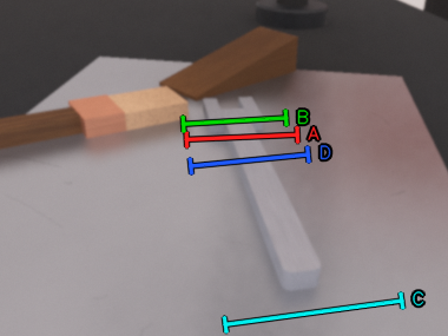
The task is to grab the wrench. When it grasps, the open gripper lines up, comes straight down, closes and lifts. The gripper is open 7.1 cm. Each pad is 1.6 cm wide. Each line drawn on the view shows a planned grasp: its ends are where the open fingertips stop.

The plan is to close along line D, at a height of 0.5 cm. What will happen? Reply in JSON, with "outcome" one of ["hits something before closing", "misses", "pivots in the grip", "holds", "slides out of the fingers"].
{"outcome": "holds"}
